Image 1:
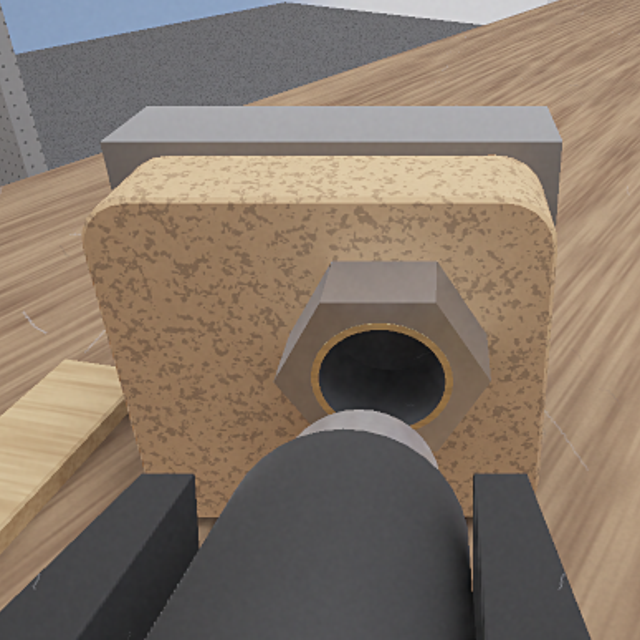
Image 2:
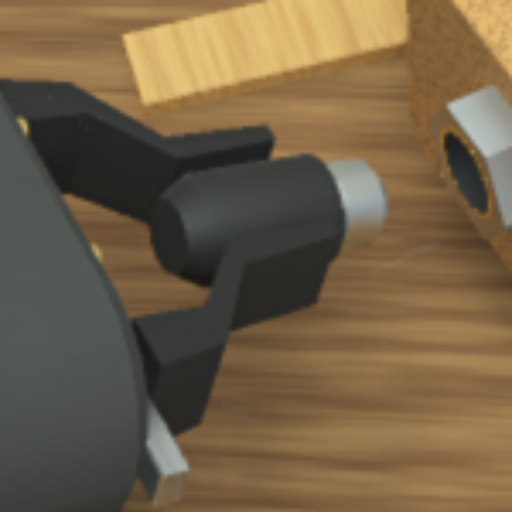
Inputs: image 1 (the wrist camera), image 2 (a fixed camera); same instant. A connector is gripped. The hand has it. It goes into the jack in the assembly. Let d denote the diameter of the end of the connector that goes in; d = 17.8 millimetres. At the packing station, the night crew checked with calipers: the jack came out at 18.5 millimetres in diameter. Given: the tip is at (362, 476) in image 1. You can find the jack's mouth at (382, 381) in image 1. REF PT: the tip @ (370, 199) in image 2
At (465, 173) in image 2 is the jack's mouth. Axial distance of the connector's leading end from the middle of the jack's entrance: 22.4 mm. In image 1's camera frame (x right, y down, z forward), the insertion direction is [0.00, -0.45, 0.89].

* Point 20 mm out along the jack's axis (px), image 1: (367, 492)
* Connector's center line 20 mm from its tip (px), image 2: (288, 214)
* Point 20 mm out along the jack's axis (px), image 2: (381, 210)
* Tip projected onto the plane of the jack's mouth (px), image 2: (465, 157)
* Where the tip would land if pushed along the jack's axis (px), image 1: (380, 352)

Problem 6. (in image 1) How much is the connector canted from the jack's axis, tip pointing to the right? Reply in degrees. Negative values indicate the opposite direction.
3

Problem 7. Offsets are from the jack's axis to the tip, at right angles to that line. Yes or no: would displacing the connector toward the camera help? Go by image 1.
No

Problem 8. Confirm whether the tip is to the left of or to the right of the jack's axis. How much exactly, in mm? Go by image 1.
1 mm left

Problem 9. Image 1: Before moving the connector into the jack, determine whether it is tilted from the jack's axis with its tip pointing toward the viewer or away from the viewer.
Away

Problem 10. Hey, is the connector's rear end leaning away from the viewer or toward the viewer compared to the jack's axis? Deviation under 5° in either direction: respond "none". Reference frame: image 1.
Toward

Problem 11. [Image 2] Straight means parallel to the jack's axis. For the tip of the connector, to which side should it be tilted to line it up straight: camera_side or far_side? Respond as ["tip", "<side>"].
["tip", "camera_side"]

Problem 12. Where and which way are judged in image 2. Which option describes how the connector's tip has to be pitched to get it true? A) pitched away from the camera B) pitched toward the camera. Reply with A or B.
B
